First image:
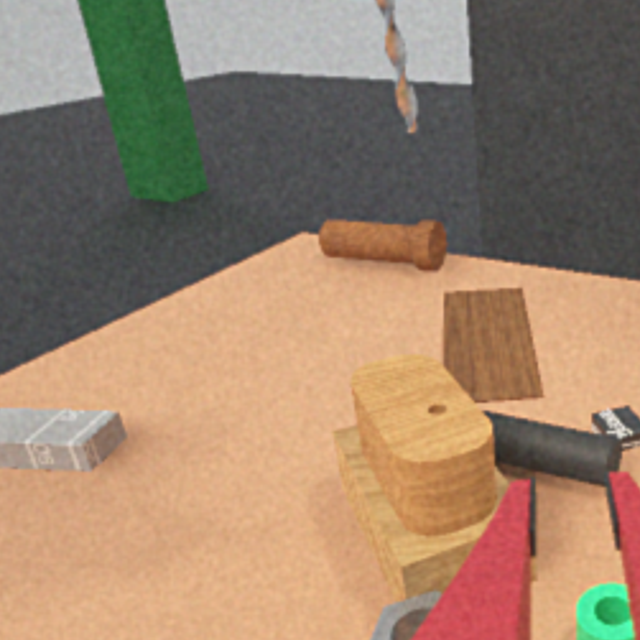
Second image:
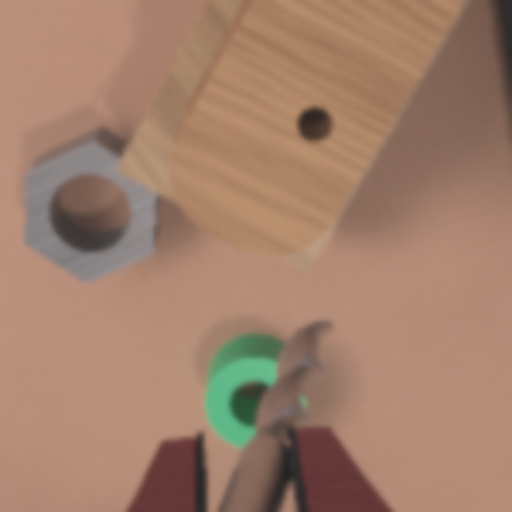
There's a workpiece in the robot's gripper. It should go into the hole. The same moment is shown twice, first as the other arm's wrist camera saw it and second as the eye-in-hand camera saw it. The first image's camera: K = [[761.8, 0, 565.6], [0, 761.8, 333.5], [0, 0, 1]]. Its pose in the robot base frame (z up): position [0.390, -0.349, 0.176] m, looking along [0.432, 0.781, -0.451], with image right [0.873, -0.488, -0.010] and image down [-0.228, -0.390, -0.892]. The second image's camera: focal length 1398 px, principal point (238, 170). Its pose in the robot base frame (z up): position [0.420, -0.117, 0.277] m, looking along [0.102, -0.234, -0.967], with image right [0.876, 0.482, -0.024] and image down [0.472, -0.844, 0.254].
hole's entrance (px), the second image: (315, 124)
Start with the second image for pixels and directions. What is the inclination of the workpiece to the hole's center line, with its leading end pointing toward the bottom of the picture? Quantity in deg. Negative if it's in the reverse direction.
0
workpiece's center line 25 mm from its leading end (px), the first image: (390, 23)
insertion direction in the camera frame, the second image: [0.02, -0.25, 0.97]
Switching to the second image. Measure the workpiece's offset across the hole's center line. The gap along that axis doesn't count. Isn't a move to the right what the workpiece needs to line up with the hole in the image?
Yes
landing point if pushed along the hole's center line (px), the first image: (441, 416)
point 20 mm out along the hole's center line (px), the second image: (318, 153)
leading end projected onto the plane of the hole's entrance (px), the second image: (299, 145)
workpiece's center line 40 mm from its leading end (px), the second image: (251, 506)
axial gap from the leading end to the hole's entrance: 85 mm
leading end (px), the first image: (412, 129)
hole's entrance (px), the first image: (437, 409)
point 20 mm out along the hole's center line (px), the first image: (431, 351)
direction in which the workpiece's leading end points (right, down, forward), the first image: [0.10, 0.83, 0.56]
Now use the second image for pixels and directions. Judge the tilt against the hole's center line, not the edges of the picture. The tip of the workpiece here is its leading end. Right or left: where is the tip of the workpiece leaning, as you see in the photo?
right
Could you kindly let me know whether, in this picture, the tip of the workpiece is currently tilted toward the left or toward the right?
The tip is tilted toward the right.
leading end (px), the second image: (313, 331)
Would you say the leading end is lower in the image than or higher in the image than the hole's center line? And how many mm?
lower, 4 mm
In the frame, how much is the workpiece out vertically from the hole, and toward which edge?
4 mm, toward the bottom edge
